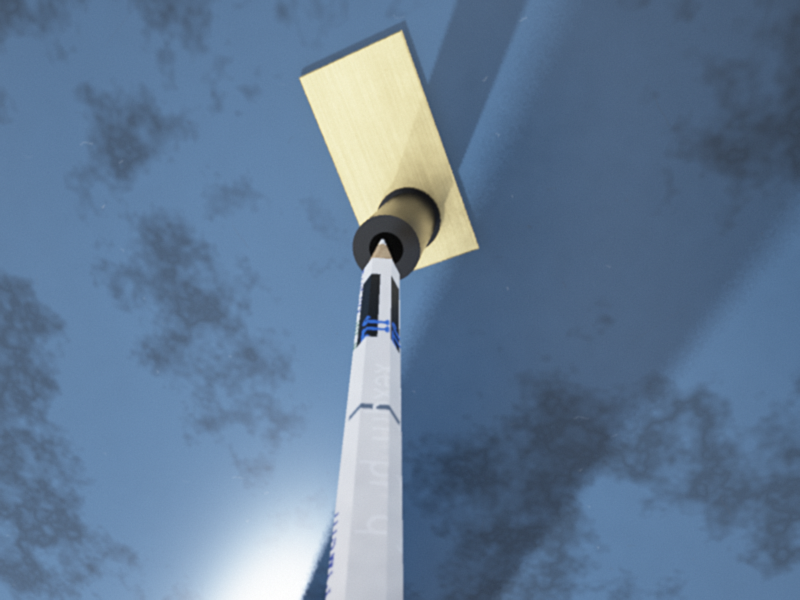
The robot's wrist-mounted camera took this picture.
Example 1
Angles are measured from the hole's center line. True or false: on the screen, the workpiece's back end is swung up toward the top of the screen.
False
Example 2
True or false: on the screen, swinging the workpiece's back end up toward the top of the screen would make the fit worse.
False
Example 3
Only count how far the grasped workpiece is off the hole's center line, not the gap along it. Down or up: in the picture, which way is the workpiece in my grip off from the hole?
up
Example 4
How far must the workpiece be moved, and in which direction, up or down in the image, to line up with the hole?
4.2 mm down
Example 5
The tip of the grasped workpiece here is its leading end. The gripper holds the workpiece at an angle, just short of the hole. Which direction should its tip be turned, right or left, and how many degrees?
Right, 9 degrees
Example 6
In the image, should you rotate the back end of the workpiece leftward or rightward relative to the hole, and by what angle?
Leftward, 9°
